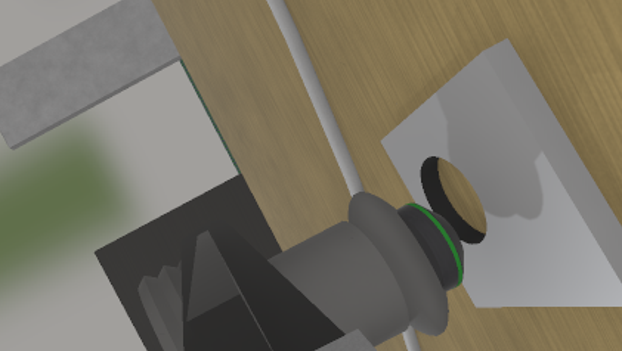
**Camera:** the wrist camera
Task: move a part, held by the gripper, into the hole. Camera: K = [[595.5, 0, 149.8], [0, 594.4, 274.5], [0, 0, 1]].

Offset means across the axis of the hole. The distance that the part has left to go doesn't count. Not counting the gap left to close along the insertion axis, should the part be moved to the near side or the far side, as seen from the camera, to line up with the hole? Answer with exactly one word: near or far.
far

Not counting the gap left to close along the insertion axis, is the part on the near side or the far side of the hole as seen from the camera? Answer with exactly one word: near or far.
near

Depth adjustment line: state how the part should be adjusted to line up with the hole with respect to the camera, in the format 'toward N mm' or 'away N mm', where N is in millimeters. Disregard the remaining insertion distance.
away 9.1 mm

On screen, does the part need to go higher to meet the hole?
Yes

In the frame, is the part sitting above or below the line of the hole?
Below

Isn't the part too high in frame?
No
